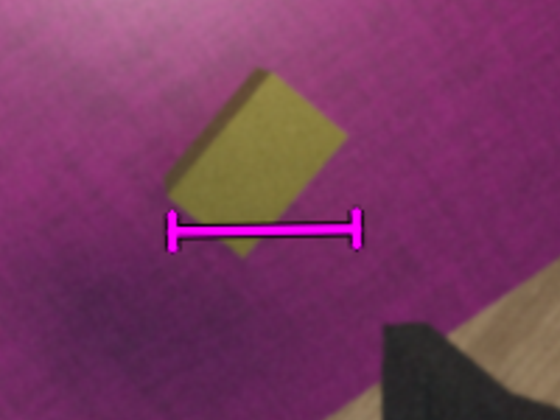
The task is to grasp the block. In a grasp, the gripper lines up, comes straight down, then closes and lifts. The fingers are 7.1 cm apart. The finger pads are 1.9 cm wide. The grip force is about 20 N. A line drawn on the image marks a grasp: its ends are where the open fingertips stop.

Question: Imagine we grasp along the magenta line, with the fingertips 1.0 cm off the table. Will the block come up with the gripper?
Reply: No
